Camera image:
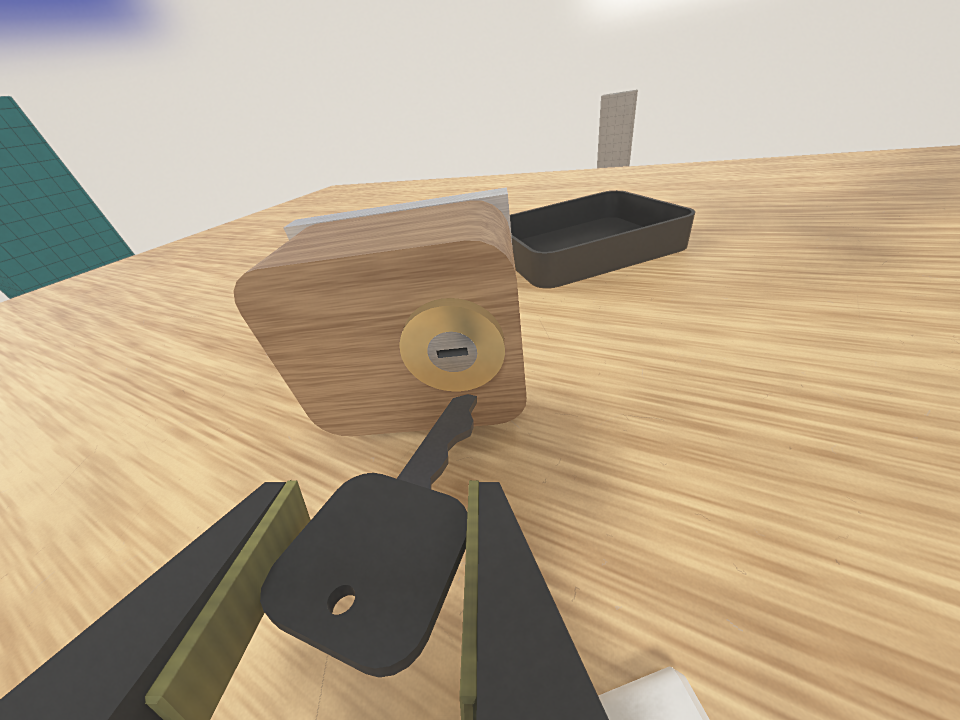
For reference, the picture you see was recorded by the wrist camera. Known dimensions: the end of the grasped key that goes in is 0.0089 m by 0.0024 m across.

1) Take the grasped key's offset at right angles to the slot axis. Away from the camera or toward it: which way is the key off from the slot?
away
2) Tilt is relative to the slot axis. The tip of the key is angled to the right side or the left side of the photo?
It is angled to the right side.
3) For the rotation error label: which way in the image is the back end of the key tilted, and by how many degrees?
Left, 19°
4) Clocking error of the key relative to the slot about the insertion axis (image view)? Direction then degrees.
CW 7 deg
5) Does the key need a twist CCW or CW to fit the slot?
It needs a 7° twist CCW.
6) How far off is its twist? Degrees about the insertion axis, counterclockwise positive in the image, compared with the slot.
-7
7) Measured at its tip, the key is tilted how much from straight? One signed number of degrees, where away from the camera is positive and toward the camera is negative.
+3°
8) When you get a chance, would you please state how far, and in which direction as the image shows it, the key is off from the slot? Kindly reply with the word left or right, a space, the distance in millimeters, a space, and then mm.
right 7.0 mm
